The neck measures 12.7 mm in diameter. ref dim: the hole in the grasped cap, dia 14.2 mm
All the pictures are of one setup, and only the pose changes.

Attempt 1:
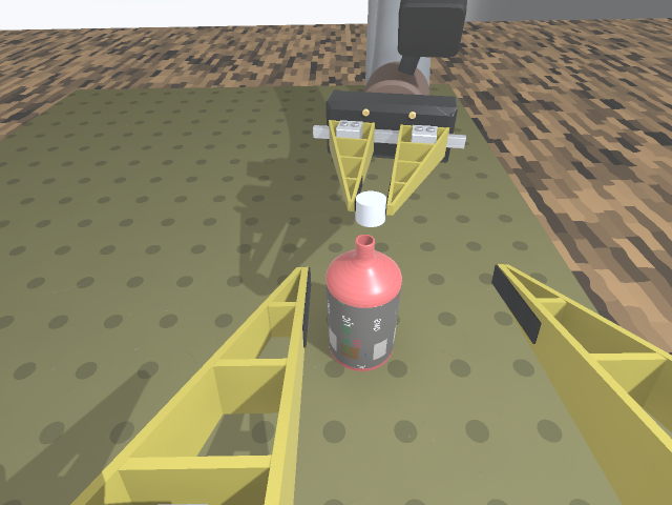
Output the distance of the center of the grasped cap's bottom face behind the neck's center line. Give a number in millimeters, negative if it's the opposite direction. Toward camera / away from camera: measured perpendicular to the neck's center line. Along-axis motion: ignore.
-14.5
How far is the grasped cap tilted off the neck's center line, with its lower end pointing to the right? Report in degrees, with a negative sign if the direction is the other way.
1
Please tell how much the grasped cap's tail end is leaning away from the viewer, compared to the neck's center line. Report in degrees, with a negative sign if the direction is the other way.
3

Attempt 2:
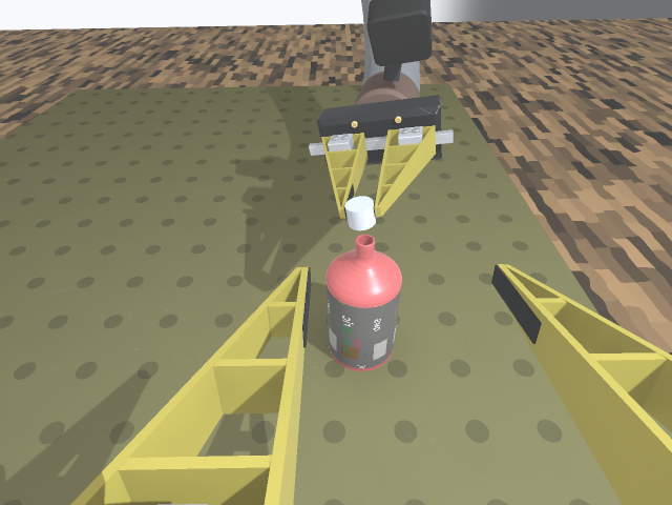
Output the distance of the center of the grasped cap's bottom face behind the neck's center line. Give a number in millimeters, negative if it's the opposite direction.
-4.1
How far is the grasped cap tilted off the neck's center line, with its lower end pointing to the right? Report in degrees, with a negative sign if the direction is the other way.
10
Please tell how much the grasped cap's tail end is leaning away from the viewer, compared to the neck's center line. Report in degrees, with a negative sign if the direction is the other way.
1

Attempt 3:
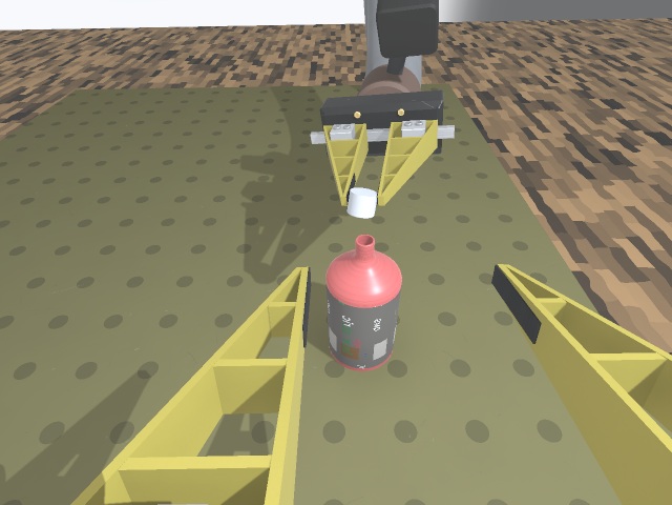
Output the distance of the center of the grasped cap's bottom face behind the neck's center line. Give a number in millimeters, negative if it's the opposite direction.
0.3
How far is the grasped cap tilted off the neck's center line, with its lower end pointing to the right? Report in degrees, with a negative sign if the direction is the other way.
-7
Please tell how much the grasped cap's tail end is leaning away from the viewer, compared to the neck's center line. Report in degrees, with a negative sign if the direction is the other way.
16

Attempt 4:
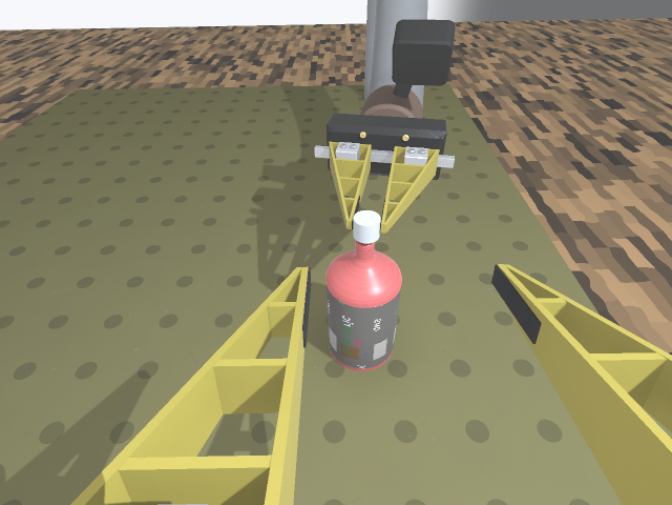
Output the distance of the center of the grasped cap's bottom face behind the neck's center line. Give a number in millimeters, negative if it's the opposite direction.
-0.1
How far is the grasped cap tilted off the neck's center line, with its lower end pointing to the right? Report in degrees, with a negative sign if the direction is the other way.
0
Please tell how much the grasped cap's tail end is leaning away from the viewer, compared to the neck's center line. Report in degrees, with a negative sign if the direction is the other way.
0

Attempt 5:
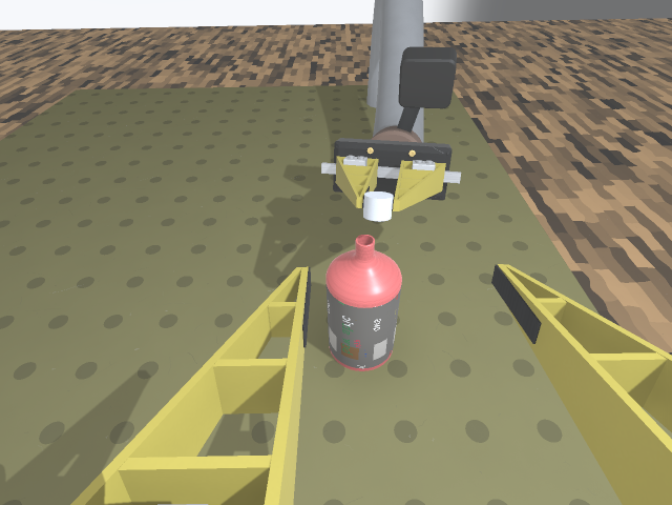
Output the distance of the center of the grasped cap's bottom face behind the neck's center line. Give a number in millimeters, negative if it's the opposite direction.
-4.3
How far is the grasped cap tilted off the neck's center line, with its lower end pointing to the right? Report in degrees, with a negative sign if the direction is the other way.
-1
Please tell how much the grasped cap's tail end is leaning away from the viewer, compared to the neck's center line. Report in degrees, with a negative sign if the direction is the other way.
18

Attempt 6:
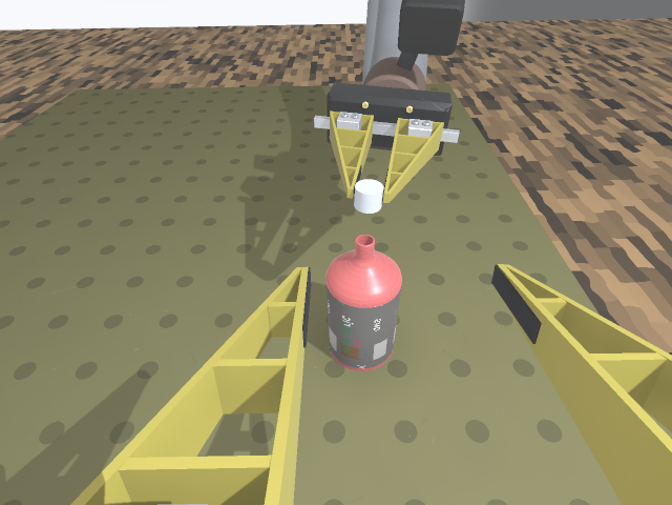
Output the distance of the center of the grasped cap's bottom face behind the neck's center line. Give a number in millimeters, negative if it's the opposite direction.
4.2
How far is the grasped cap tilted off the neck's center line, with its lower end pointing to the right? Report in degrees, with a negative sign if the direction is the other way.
-2
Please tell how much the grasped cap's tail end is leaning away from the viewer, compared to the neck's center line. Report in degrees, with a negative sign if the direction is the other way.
-1

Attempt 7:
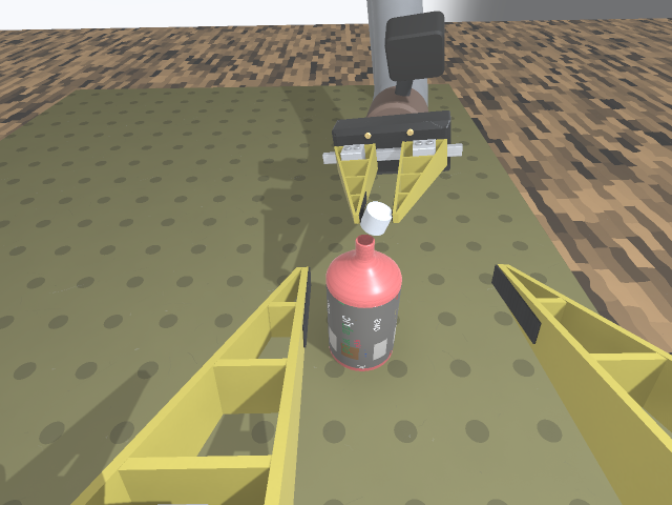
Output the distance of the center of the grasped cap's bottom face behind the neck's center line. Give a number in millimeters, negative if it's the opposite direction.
4.7
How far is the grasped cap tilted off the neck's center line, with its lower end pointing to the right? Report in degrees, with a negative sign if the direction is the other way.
-17
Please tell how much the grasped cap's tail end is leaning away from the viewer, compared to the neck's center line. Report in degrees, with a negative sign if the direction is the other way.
-6

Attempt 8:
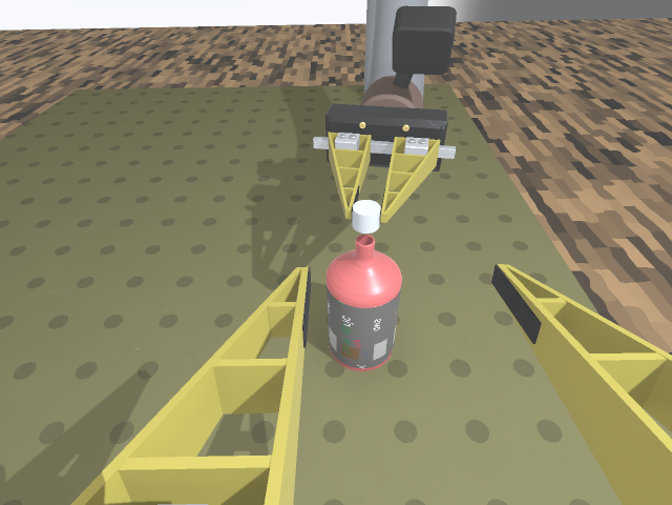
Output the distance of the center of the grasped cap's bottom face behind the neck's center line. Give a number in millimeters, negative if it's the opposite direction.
0.0
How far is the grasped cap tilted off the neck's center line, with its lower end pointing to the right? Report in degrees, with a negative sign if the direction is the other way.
0
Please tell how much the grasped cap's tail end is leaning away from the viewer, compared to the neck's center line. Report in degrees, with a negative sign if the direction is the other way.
0
